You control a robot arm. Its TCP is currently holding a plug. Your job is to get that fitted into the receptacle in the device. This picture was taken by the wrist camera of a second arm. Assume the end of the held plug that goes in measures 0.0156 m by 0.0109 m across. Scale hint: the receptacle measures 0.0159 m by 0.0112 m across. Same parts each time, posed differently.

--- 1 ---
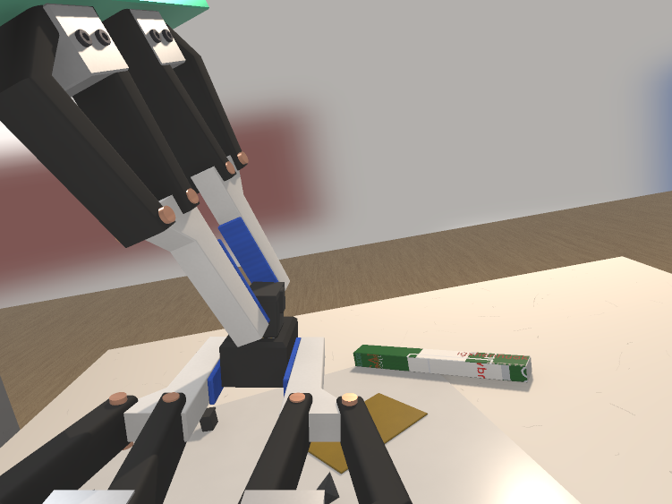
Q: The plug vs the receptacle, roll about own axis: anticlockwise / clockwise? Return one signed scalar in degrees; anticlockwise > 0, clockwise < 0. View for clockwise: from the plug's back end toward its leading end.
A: 0
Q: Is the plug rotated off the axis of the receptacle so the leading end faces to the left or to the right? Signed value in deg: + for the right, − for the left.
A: 0
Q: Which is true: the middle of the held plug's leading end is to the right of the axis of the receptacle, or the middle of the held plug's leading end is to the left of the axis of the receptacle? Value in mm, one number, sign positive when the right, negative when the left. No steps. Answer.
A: +0.1
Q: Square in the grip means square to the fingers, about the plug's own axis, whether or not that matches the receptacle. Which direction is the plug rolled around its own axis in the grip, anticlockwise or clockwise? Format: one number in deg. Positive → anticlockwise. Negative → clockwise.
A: +5
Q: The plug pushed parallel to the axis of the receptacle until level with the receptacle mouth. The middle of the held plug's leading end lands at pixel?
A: [265, 329]

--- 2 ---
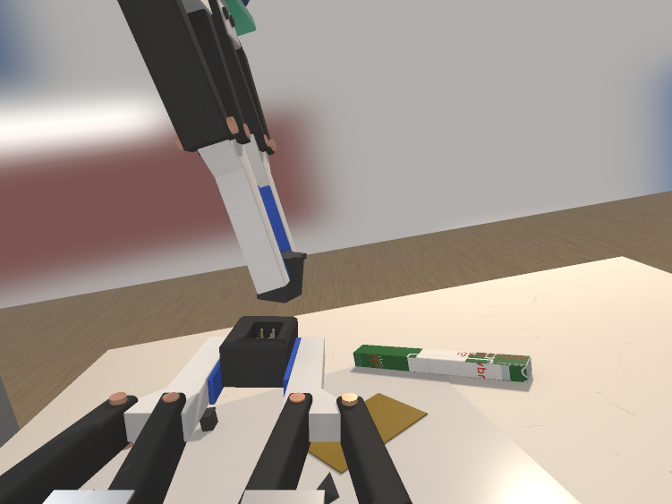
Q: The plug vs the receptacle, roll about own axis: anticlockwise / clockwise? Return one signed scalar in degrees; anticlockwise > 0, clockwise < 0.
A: -14
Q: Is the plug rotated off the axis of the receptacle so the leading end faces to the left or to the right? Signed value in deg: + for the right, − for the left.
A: -5
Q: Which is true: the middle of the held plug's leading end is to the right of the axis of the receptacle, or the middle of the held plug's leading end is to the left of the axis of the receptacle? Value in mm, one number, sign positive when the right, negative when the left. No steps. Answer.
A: +5.6
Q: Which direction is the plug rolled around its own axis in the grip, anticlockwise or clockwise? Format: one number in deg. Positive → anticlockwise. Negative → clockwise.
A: -14
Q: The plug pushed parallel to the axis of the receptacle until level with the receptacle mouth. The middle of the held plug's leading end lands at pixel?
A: [281, 330]

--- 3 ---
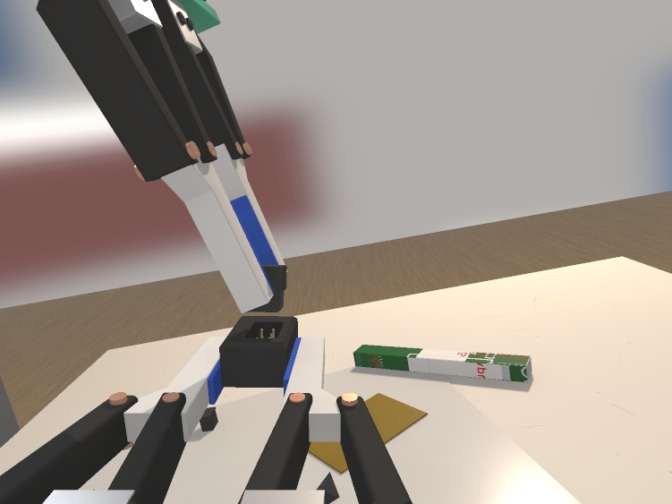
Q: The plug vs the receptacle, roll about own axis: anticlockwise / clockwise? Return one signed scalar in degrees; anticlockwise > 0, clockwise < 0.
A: +3
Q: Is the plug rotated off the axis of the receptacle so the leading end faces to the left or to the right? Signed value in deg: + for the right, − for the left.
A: -3
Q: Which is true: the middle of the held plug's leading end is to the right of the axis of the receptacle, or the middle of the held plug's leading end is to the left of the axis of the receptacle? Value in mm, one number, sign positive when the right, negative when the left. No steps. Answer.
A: +0.5
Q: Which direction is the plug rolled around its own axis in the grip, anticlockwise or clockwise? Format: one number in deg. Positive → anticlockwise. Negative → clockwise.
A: +3
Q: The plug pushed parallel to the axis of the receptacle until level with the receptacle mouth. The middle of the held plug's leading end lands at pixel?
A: [266, 333]

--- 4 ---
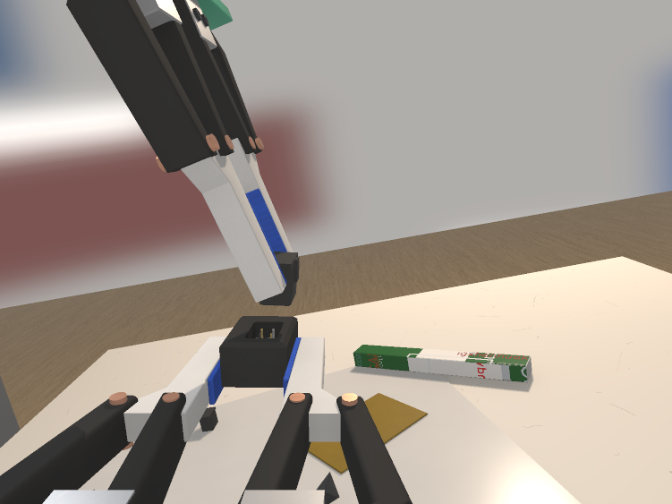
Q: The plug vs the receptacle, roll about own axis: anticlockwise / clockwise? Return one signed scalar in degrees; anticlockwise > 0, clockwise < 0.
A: 0
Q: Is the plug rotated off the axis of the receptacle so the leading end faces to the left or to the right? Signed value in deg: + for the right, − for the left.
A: -2
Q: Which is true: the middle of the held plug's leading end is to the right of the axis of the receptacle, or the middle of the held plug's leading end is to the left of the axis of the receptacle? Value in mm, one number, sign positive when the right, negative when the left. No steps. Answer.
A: +5.1
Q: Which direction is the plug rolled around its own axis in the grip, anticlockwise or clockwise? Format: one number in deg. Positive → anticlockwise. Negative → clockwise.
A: 0
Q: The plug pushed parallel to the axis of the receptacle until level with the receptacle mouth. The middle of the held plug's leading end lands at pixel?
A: [279, 327]

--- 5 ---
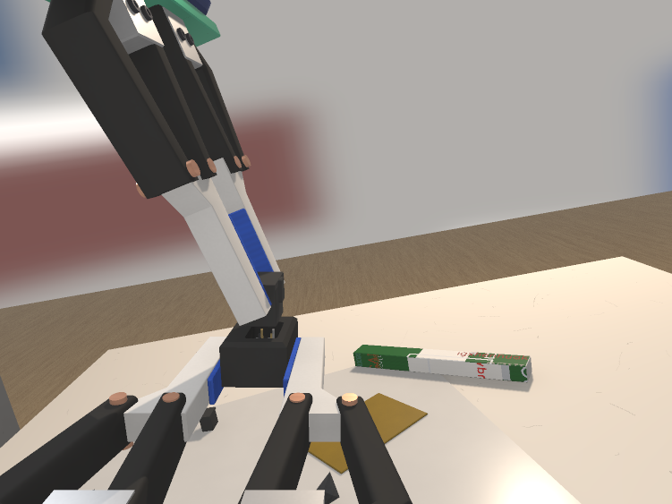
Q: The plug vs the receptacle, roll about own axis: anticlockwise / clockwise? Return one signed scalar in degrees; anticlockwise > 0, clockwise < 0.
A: 0
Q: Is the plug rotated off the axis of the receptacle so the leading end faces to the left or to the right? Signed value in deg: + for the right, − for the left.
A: 0
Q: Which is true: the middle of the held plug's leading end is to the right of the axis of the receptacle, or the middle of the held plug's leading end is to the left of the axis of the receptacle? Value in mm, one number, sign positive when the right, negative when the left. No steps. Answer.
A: 0.0
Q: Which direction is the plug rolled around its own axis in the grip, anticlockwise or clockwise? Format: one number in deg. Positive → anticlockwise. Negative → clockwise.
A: 0
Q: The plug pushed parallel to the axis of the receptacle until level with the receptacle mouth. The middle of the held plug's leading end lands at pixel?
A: [265, 329]

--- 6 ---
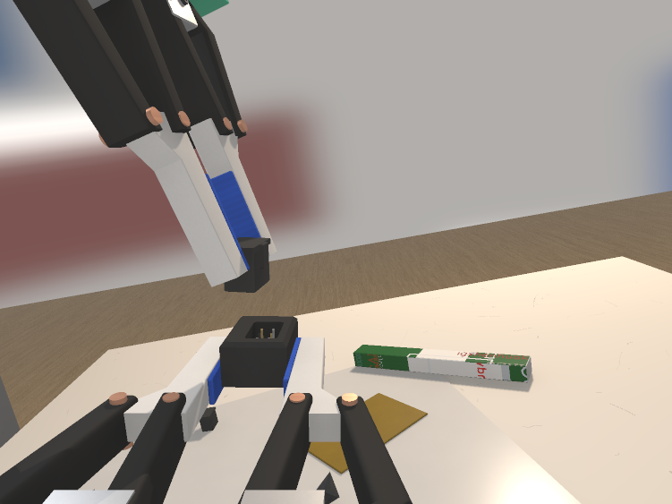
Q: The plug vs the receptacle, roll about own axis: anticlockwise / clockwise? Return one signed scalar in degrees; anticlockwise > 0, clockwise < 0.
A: -8
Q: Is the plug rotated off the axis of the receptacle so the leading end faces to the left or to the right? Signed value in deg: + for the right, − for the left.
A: 0
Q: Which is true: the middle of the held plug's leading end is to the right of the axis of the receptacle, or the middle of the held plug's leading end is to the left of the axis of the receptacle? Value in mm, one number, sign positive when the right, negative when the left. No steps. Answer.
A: -5.2
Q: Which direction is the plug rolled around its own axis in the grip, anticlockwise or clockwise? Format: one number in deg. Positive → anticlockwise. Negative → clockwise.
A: 0
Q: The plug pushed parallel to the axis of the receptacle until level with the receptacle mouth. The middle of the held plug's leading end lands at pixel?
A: [250, 332]

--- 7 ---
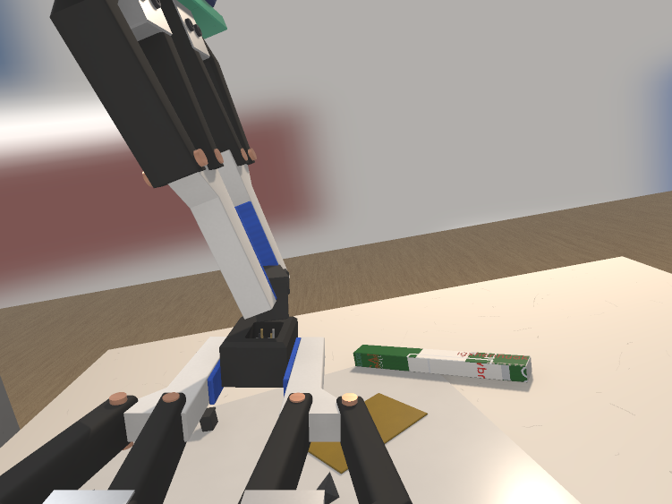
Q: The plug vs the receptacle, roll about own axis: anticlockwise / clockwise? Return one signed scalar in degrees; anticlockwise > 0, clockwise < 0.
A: +19
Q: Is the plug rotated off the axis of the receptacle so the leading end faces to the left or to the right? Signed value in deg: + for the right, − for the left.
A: +1
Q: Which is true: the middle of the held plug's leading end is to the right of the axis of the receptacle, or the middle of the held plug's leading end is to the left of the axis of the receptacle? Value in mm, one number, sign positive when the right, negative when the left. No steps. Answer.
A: +1.9
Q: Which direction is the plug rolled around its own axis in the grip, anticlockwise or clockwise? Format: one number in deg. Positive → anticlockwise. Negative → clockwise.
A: +19
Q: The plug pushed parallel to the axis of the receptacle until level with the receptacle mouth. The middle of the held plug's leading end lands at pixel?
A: [270, 331]

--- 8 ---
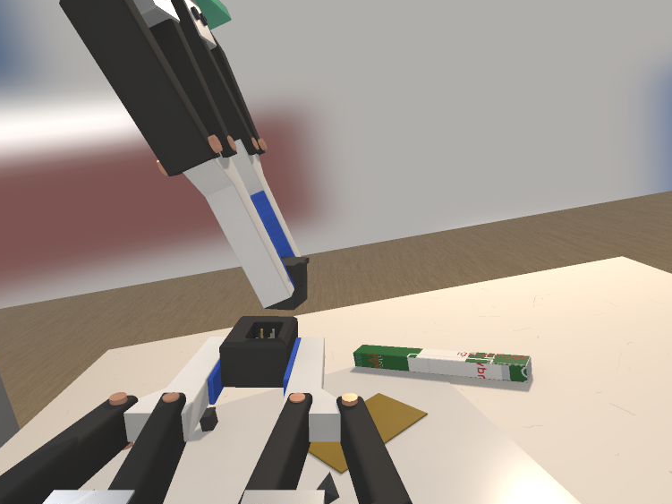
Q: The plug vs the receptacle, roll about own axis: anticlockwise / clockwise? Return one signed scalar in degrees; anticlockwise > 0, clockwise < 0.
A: -11
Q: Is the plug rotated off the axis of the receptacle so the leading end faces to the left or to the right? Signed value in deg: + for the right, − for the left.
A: -1
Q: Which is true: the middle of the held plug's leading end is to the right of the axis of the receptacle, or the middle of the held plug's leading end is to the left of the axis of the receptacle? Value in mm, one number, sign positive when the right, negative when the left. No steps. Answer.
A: +7.6
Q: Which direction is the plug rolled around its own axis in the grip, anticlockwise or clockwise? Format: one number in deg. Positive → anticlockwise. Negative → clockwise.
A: -11
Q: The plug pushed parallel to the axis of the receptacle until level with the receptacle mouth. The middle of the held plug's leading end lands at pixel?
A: [287, 333]
